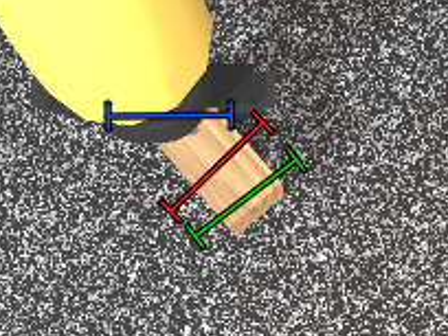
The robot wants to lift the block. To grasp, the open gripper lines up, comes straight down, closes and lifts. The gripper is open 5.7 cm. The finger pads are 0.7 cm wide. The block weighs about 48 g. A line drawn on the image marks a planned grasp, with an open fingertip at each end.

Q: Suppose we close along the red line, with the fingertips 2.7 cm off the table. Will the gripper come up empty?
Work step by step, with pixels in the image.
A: Open fingertips: (170, 211) and (263, 122)
Way in: clear.
The fingers overlap it by 1.7 cm from their tips.
Width at the pads: 2.9 cm
Once gripped, the pads press on it head-on.
Weight: about 48 g
Center of mass: (214, 159), 0.4 cm horizontally from the middle of where it's gripped
The pads can hold that.
Answer: No.
